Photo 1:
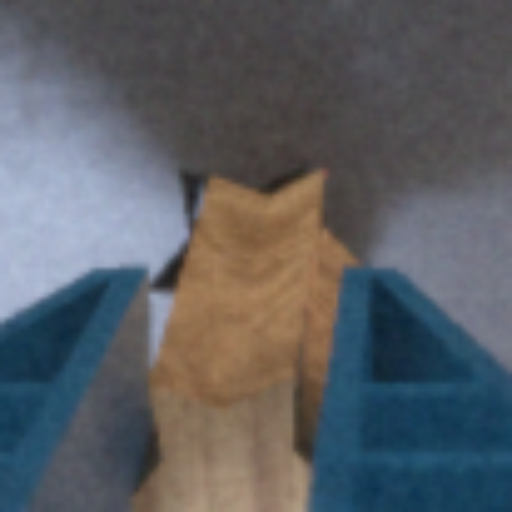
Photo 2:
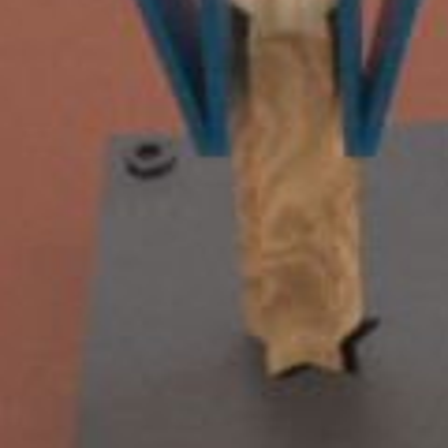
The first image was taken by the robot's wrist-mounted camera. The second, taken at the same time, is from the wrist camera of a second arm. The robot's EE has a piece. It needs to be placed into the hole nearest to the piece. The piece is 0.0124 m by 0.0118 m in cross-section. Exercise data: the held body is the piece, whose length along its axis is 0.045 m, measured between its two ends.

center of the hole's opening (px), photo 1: (249, 253)
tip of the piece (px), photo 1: (274, 247)
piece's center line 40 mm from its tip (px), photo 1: (235, 445)
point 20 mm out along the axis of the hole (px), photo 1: (245, 340)
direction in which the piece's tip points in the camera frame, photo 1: [0.00, -0.26, 0.96]
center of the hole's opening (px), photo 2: (319, 337)
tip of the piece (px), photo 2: (303, 338)
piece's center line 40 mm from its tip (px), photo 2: (289, 45)
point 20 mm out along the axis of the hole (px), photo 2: (304, 200)
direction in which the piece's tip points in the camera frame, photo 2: [-0.09, 0.73, 0.68]
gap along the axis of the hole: 0.4 mm
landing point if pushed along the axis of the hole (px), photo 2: (303, 341)
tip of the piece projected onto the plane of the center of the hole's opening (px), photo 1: (274, 246)
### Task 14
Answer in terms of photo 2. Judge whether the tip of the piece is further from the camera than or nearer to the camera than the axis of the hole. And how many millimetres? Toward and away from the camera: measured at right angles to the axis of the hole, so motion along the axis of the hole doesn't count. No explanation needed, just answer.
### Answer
nearer, 0.3 mm
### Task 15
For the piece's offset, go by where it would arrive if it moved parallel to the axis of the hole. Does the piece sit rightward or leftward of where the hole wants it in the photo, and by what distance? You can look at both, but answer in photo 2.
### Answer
Leftward, 1.7 mm
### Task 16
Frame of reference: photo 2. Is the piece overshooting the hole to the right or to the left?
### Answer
left
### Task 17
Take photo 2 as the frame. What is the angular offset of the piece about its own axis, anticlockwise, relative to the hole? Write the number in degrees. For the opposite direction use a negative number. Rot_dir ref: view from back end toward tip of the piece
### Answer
2.5
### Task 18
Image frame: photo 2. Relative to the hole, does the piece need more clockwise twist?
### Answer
Yes.
